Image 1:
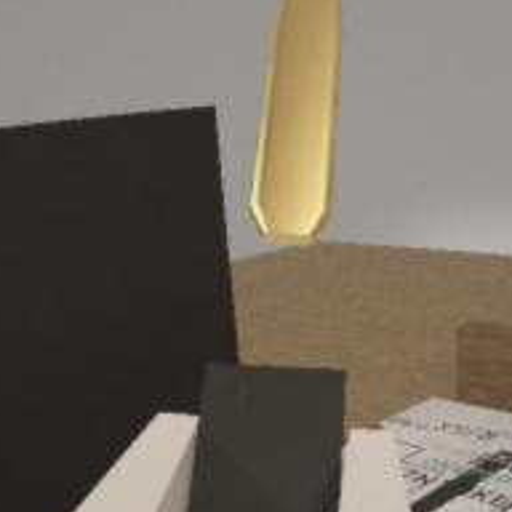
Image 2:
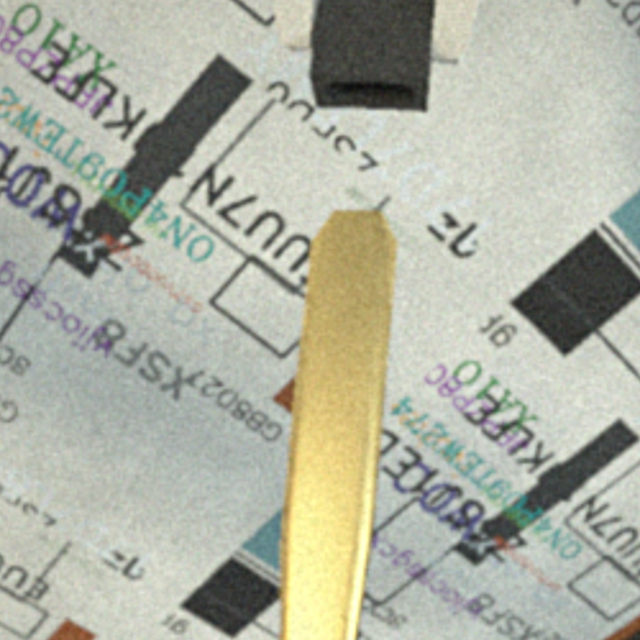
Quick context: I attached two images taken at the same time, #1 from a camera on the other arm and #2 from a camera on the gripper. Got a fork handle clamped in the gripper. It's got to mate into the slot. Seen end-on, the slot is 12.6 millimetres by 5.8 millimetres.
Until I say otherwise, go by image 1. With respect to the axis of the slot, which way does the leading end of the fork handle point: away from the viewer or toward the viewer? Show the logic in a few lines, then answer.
Leading end at [287, 238]
30 mm back along its center line: [303, 75]
If it were straight, that would be at [303, 83]
The difference has a component of 7.6 px toward the viewer
At about 5.08 px/mm, that's 7.6 / 5.08 = 1.5 mm
Its rear end leans asin(1.5 / 30) = 3° that way, so its leading end points away from the viewer
So: Away

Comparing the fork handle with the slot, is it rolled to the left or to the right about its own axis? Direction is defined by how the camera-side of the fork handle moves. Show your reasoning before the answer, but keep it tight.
Across its leading end, its midline runs from [262, 236] to [312, 241]
Matched to the slot, that would run from [262, 237] to [312, 239]
So it's rolled about 7° to the right
So: Right

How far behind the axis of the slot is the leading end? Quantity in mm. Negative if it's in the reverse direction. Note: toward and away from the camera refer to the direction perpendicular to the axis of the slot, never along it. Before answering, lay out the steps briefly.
Image 1: leading end at [287, 238], slot at [277, 386]
Image 2: leading end at [357, 213], slot at [369, 93]
Let g be the gap along the axis, d the offset away from image 1's camera, and s the offset to the right in image 1
s ≈ -0.5 mm
In image 1 it looks 18.6 mm out along the axis: 0.87 g - 0.5 d = 18.6
In image 2 it looks 15.6 mm out along the axis: 0.85 g + 0.52 d + 0.1 s = 15.6
Solving: g = 19.9 mm, d = -2.5 mm
So: -2.5
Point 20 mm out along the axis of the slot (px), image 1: [289, 251]
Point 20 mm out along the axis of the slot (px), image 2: [356, 222]
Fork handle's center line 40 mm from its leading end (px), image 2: [327, 529]
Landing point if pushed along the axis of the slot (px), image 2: [370, 83]
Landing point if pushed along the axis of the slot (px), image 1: [274, 374]

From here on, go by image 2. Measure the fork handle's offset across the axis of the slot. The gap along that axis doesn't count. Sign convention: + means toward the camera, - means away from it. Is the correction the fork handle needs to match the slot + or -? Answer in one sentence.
The correction is -.

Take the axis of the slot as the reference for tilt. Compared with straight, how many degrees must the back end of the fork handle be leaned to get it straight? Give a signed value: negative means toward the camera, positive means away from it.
+3°

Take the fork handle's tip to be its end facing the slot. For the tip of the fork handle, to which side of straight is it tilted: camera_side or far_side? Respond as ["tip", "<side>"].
["tip", "far_side"]
